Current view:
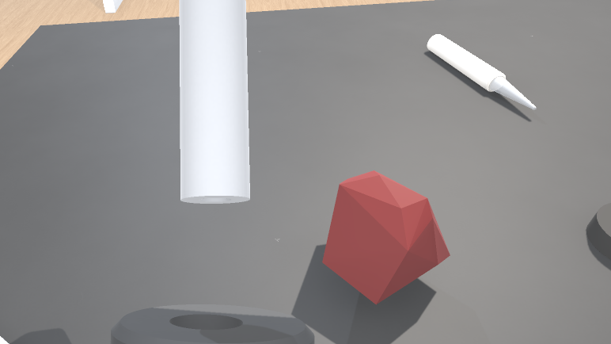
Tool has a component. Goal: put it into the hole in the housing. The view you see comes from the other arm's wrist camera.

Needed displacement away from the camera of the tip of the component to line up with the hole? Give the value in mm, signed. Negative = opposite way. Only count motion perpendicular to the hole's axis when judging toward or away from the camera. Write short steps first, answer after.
Tip at (215, 199), hole at (206, 321)
Gap along the axis ≈ 24.6 mm
Pushed straight in, it lands at (212, 322)
Its miss has a component of 1.1 px nearer to the camera
Scale that way ≈ 1.04 px/mm
Offset = 1.1 / 1.04 = 1.1 mm
=> 1.1
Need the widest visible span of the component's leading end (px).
69 px
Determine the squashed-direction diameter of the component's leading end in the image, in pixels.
8 px
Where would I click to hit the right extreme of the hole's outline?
(242, 322)
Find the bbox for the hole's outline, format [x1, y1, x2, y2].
[169, 314, 242, 329]
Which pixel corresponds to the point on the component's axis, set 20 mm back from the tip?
(214, 103)
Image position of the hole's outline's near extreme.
(205, 329)
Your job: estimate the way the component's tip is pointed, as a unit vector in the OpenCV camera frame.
[0.01, 1.00, -0.09]
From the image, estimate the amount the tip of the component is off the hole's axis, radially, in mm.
1.6 mm
